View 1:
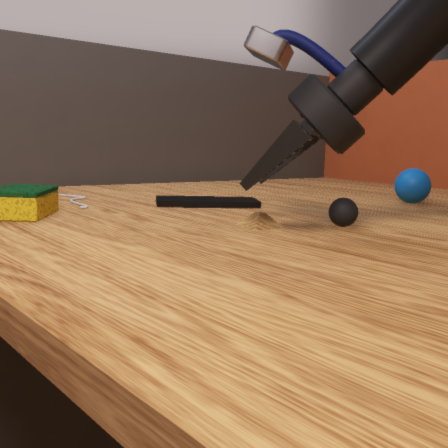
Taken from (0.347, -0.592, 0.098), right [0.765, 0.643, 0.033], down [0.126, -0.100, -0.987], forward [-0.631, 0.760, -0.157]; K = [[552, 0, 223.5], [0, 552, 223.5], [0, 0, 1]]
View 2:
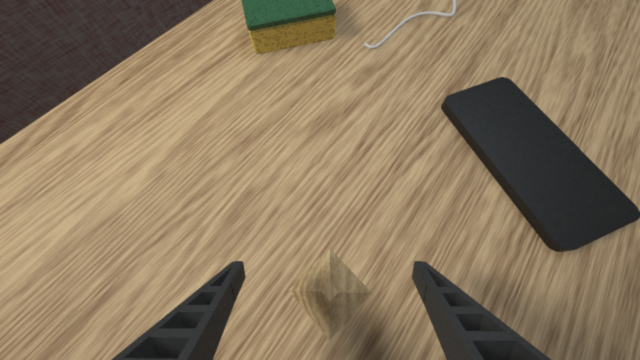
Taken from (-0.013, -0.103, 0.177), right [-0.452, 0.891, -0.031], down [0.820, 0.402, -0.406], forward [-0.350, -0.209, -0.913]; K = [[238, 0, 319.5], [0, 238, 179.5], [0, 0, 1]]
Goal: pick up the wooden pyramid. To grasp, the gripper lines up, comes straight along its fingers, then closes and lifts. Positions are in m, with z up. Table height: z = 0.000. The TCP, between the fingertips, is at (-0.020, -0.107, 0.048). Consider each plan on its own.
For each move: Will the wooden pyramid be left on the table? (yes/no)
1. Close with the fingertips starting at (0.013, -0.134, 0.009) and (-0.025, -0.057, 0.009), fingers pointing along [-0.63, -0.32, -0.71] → yes
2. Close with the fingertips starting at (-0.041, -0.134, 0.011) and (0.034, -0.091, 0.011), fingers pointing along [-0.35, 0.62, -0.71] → yes
